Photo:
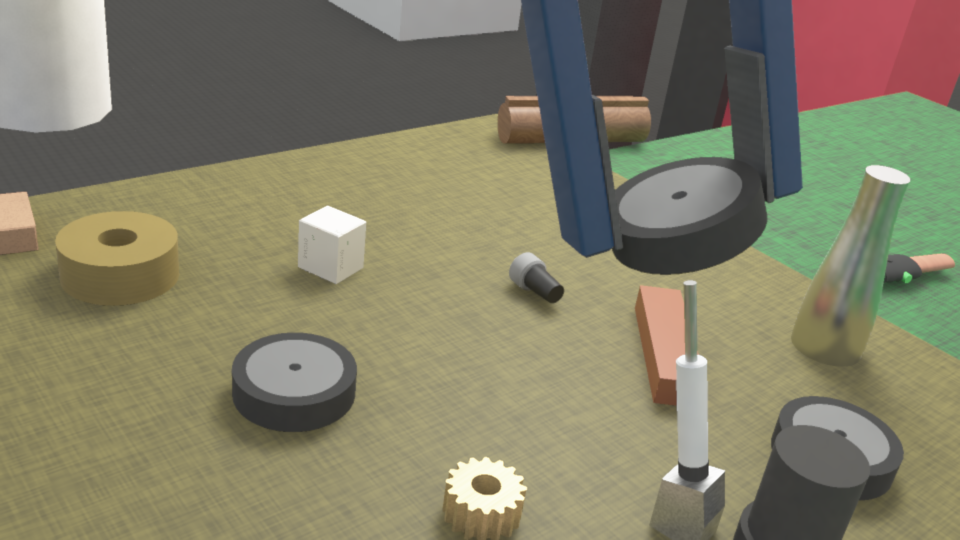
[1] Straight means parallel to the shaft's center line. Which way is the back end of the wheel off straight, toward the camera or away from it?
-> Toward the camera, by 12°.
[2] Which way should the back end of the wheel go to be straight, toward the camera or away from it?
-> Away from the camera, by 12°.
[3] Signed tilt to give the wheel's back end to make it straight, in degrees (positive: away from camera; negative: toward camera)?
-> +12°
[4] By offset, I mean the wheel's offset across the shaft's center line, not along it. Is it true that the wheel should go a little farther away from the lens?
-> Yes
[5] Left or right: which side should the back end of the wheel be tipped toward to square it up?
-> Right
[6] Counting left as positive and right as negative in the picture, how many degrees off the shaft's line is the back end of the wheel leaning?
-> 11°
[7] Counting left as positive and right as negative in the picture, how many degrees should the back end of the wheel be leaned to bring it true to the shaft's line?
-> -11°
